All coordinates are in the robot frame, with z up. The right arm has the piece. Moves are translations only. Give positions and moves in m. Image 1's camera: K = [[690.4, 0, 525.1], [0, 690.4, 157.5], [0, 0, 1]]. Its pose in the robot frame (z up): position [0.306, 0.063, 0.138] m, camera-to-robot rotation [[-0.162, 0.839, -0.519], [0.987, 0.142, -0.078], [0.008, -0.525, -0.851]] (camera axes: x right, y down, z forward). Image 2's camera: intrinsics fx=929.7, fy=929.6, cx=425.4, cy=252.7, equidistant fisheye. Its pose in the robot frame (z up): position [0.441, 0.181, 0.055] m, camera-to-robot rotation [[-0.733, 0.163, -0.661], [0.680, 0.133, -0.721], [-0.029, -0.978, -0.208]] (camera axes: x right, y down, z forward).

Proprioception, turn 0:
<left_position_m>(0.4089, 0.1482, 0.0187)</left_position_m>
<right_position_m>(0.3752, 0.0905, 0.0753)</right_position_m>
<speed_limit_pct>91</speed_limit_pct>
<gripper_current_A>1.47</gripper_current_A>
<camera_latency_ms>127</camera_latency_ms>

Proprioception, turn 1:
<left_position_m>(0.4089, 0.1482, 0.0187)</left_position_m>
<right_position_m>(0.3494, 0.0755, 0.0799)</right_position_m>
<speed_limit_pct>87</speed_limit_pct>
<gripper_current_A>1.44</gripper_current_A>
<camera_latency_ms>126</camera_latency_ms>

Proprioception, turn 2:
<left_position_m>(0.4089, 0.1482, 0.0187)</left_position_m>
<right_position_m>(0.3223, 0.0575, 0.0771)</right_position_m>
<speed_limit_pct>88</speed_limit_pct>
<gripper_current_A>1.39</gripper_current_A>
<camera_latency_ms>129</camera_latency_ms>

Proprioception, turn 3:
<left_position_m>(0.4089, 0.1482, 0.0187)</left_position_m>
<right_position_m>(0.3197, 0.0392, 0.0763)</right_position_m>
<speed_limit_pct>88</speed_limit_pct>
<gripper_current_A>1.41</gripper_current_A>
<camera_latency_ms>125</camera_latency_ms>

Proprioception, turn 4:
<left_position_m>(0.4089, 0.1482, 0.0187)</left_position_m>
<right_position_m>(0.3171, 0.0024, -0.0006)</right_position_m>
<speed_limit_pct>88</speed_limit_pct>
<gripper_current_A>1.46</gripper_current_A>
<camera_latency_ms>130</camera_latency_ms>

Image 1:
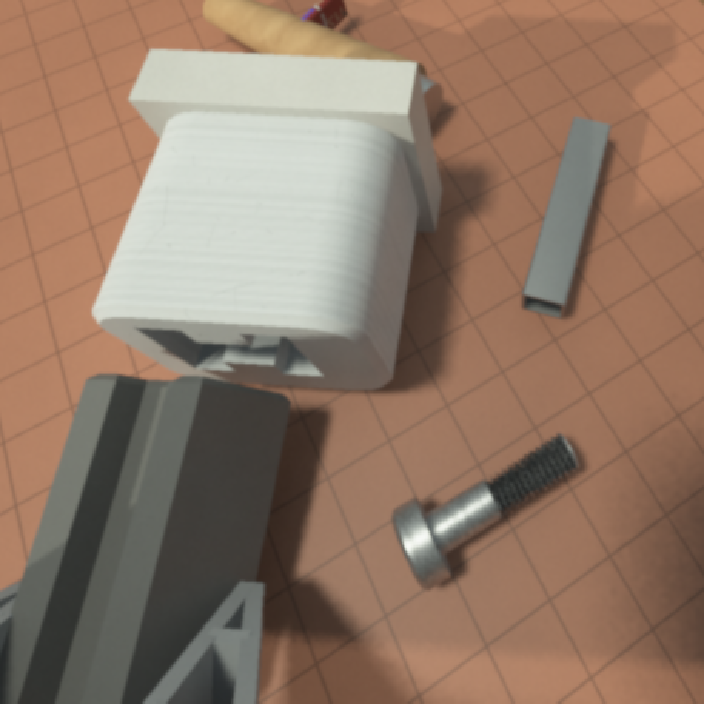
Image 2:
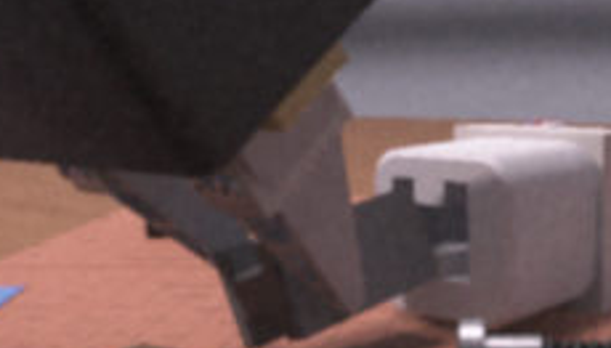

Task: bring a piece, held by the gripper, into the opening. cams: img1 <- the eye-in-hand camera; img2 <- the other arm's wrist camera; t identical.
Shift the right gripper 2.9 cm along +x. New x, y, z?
(0.3461, 0.0024, -0.0006)
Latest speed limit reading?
88%
